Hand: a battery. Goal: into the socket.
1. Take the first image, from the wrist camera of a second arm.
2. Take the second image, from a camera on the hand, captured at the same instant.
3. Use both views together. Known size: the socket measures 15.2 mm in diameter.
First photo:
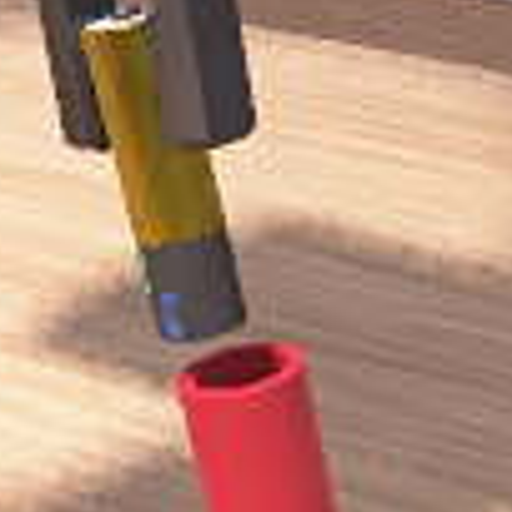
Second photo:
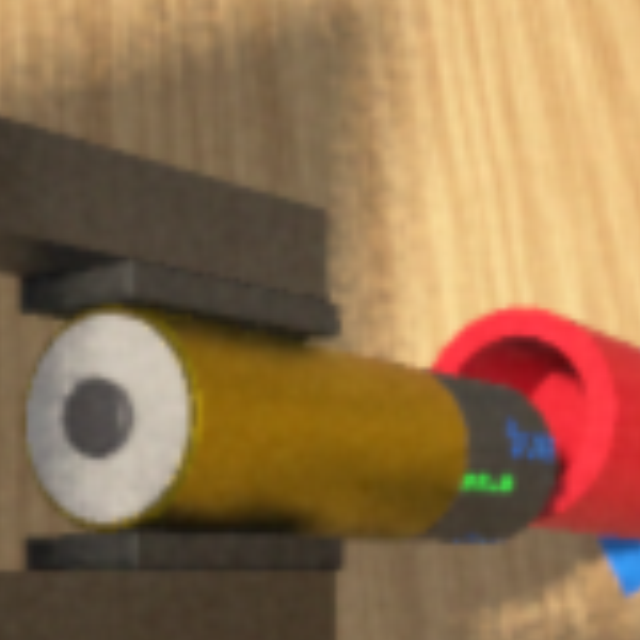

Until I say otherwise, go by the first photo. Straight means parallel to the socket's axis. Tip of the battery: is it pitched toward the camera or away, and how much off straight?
Toward, 2°
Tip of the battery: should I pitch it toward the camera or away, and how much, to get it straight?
Away, 2°
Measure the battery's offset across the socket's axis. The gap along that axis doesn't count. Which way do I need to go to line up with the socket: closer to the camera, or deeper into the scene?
Closer to the camera.
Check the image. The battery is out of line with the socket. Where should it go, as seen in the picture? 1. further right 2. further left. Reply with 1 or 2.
1
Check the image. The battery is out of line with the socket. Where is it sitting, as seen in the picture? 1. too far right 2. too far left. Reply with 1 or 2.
2
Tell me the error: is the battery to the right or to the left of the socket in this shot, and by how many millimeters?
To the left, 3.9 millimeters
